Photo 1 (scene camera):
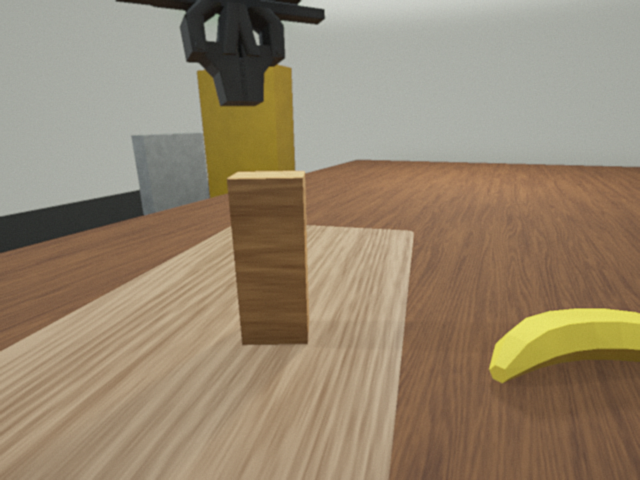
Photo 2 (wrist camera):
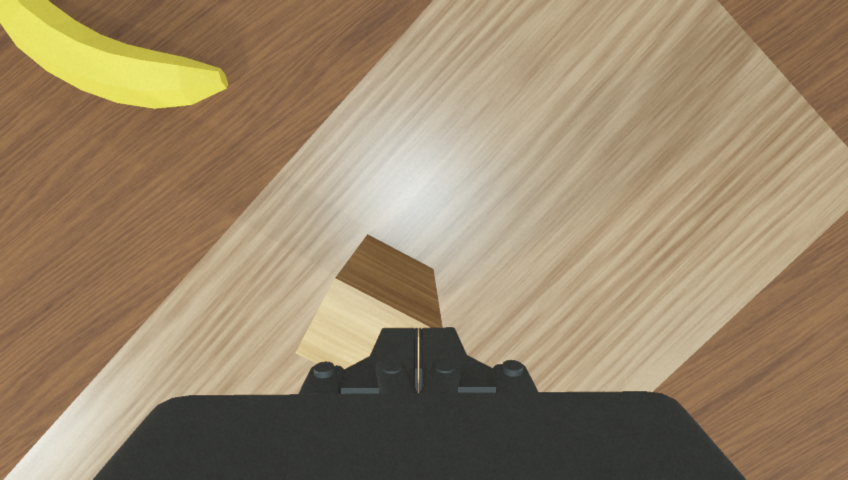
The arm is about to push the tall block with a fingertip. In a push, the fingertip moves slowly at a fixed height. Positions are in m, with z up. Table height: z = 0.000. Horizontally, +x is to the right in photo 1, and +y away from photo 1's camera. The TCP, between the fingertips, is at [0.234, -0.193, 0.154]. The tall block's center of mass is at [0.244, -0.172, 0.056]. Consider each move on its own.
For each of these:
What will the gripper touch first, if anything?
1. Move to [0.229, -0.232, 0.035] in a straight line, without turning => The tall block
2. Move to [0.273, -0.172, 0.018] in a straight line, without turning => The tall block
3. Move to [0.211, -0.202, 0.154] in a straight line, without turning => Nothing
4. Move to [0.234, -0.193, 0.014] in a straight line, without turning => The tall block
